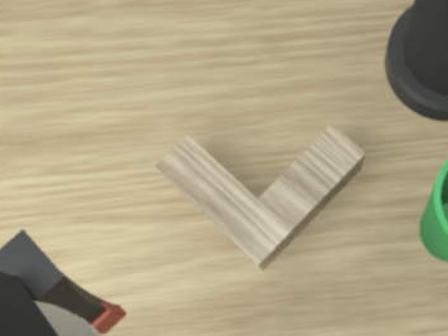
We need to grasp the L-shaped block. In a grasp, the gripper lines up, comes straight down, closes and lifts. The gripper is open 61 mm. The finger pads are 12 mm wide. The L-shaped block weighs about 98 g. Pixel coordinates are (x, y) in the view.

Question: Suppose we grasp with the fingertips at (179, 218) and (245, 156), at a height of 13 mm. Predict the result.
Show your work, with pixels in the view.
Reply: Way in: clear.
The fingers overlap it by 20 mm from their tips.
Width at the pads: 29 mm
Once gripped, the pads press on it head-on.
Weight: about 98 g
Center of mass: (263, 195), 36 mm horizontally from the middle of where it's gripped
The pads can hold that.
Answer: It's held firmly, and lifts cleanly.
